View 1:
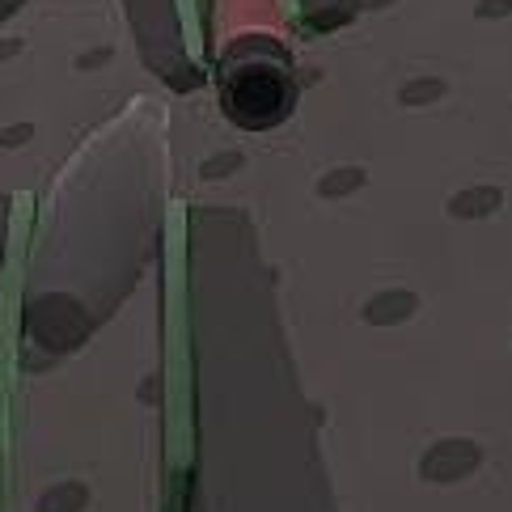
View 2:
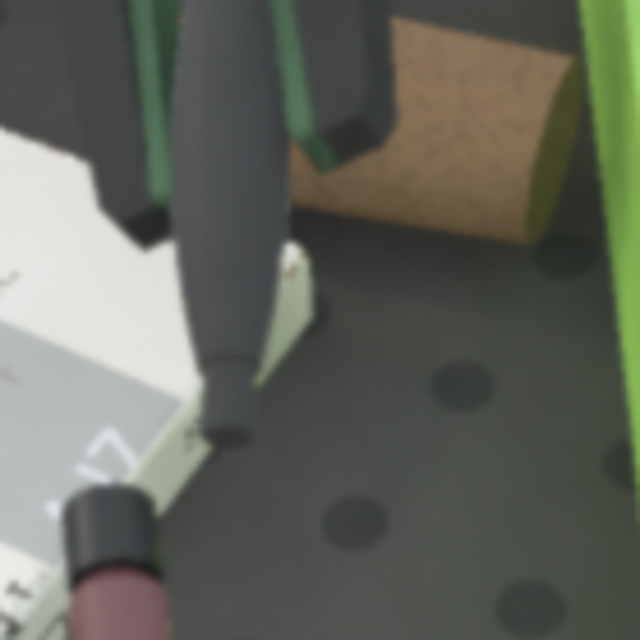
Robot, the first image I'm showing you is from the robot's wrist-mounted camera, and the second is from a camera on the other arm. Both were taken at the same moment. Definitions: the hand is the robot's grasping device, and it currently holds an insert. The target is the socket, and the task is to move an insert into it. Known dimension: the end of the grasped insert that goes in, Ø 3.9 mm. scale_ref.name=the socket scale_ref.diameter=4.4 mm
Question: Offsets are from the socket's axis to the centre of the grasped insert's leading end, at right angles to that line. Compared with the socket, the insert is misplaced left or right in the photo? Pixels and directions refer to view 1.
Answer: Left
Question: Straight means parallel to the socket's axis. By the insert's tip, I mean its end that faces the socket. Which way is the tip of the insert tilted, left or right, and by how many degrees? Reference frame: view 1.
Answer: Right, 8 degrees
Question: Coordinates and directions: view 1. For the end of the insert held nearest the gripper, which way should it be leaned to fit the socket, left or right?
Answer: right
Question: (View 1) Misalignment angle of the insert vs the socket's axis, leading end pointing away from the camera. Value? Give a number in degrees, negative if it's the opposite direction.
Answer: 3
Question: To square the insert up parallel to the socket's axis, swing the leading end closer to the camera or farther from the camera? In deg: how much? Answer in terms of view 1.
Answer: 3° closer
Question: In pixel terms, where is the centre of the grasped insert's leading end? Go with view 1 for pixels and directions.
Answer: [147, 115]
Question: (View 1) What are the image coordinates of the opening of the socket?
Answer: [258, 95]
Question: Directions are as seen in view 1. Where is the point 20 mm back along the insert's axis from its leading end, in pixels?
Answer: [109, 205]
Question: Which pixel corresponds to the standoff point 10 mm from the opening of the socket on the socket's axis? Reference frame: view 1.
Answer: [263, 142]
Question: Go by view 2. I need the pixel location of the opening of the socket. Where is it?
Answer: [107, 504]
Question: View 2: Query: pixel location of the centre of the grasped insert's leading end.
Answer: [228, 437]
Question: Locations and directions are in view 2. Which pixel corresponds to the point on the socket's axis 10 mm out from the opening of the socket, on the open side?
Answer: [96, 386]
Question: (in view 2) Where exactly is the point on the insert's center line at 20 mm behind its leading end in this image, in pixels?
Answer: [230, 186]
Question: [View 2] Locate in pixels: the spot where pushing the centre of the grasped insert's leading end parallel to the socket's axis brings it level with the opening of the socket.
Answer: [231, 468]
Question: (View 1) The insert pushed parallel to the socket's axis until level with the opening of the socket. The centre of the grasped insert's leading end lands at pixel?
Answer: [147, 103]
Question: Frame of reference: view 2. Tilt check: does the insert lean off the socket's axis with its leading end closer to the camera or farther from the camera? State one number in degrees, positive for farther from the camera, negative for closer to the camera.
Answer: 6
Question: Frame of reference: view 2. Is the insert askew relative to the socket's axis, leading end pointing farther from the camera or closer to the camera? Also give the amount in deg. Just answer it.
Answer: 6° farther
